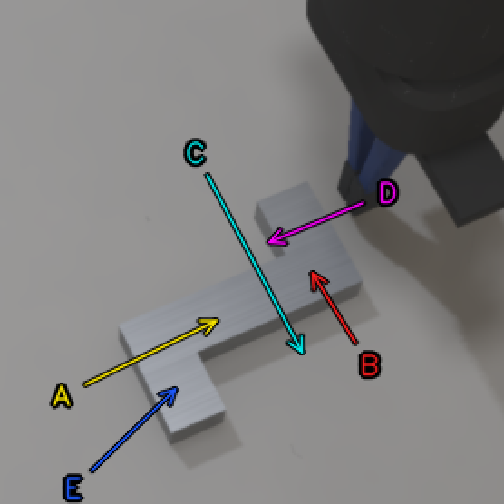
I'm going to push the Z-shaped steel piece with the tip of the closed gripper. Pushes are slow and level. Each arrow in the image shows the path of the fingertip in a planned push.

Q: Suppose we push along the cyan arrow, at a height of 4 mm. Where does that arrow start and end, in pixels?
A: From (207, 174) to (302, 352)

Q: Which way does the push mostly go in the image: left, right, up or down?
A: down

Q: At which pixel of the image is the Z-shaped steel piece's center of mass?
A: (240, 310)

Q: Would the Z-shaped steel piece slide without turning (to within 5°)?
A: No
